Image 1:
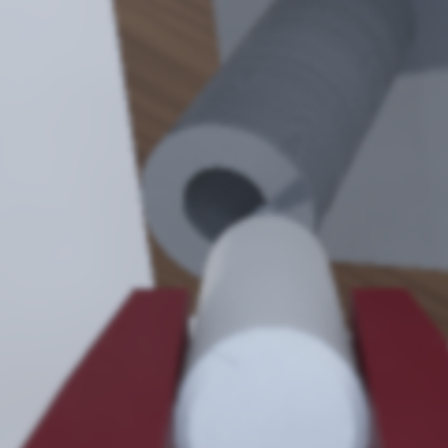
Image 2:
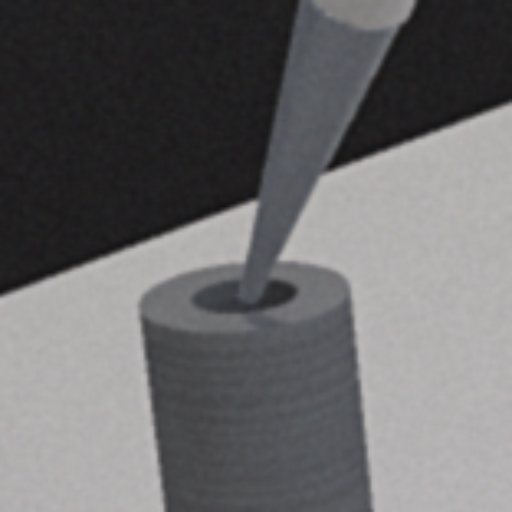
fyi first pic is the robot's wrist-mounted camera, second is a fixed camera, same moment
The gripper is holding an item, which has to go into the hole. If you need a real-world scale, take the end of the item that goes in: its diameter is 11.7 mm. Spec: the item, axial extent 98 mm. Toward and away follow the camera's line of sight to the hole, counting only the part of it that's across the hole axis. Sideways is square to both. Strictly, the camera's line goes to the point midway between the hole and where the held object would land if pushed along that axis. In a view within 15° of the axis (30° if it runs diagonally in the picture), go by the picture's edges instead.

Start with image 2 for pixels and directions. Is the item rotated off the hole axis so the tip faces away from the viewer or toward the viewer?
Away
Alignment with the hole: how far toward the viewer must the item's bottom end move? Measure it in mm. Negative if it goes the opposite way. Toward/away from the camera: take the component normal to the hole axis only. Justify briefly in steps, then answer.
Image 2: tip at [248, 296], hole at [244, 295]
Image 1: tip at [266, 213], hole at [225, 208]
Let g be the gap along the axis, d the offset away from image 2's camera, and s the offset to the right in image 2
s ≈ 0.4 mm
In image 2 it looks -0.2 mm out along the axis: 0.95 g + 0.32 d = -0.2
In image 1 it looks 5.1 mm across the axis (right is positive): -0.78 d - 0.63 s = 5.1
Solving: g = 2.1 mm, d = -6.9 mm
=> -6.9
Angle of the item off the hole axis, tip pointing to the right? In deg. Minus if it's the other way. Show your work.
Tip at [248, 296]
30 mm back along its center line: [317, 102]
If it were straight, that would be at [220, 52]
The difference has a component of 89.9 px to the right
At about 8.67 px/mm, that's 89.9 / 8.67 = 10.4 mm
Its back end leans asin(10.4 / 30) = 20° that way, so its tip points to the left
=> -20
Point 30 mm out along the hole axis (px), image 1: [143, 334]
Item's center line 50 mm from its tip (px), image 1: [268, 285]
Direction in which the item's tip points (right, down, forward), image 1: [0.00, 0.07, 1.00]
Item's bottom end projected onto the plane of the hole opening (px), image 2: [250, 314]
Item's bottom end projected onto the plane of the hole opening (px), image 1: [270, 205]
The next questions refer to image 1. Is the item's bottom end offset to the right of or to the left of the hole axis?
Right
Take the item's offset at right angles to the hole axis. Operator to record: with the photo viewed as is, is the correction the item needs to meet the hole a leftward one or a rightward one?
Leftward
